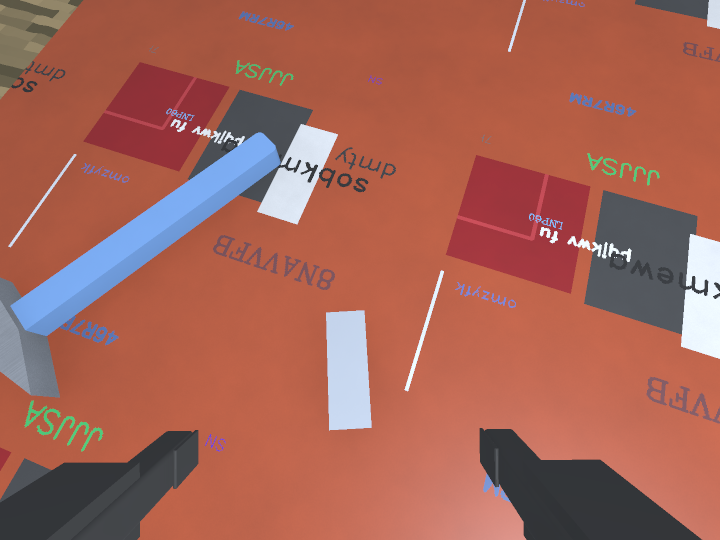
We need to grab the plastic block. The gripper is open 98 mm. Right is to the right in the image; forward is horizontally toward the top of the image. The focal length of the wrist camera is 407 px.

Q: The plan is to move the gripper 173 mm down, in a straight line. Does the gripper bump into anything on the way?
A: Yes.

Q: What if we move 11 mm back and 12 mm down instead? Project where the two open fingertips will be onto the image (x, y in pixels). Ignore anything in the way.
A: [207, 476] and [473, 475]

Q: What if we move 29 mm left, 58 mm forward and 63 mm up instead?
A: [22, 212] and [405, 207]
